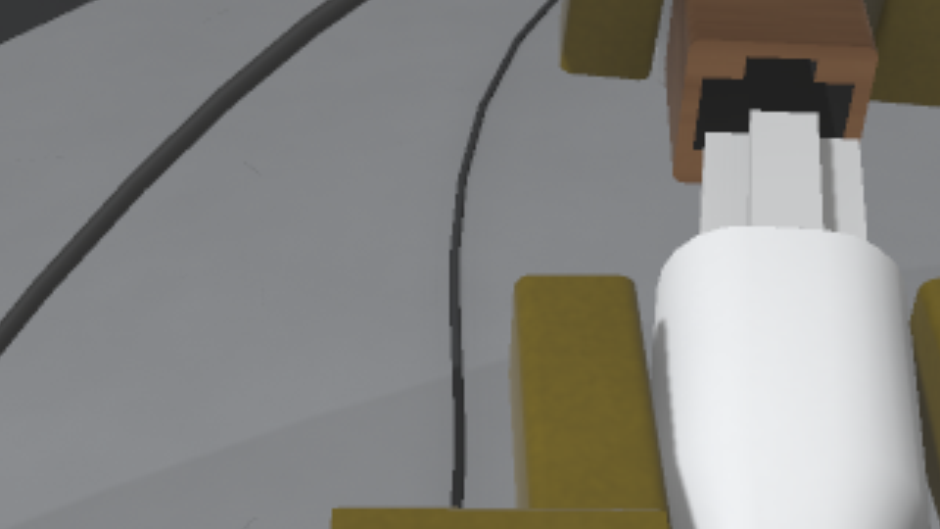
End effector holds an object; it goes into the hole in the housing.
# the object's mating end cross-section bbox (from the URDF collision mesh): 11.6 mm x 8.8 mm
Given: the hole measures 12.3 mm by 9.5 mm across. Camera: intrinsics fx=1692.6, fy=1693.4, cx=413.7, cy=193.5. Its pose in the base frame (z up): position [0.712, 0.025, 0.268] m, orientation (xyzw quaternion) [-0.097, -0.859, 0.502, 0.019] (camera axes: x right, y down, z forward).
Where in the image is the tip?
(778, 168)

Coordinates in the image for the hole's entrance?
(772, 117)

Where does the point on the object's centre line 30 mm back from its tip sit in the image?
(782, 445)

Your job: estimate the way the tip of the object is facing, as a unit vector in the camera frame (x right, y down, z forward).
[0.16, -0.61, 0.78]

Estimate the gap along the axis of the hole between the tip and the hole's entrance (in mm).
9.0 mm

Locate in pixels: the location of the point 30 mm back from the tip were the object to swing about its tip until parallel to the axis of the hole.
(823, 448)

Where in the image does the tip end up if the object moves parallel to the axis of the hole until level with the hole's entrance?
(767, 102)

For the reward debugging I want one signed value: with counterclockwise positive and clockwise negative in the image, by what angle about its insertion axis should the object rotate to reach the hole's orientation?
-3.2°

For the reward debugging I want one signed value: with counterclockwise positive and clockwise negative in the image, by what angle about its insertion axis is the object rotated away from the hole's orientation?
3.2°

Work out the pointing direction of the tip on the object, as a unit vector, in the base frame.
[-0.35, -0.93, 0.13]

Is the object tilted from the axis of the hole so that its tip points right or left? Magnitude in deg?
Right, 4.8°

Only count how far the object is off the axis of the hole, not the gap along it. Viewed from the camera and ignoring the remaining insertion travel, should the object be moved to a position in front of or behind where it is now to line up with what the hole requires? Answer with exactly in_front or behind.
behind

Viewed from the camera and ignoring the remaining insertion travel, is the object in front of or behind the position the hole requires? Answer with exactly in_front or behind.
in_front

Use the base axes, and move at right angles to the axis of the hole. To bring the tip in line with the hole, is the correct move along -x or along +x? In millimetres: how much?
-x, 0.5 mm

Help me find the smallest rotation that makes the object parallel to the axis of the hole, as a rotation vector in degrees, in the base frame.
[0, 1, 5]
